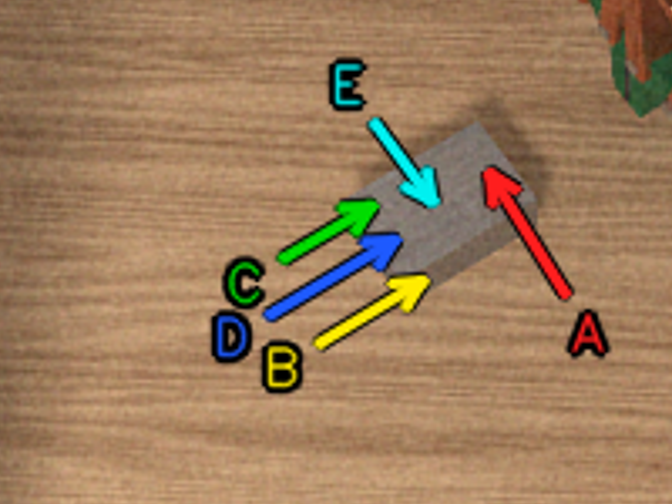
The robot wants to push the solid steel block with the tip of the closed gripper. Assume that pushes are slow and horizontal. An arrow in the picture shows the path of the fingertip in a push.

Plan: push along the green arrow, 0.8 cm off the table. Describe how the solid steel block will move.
It slides, and turns clockwise by about 10° (seen from above).
